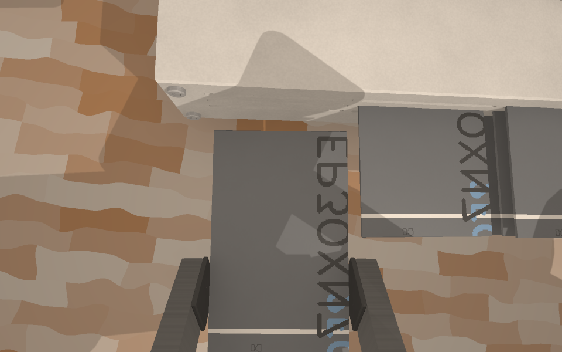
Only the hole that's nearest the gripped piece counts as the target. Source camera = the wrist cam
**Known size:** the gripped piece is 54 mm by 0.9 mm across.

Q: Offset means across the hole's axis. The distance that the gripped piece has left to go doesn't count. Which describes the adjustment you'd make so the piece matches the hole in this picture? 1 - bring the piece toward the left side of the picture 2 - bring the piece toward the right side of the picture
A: 1

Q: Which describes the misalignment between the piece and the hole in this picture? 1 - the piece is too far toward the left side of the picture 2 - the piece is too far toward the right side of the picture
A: 2
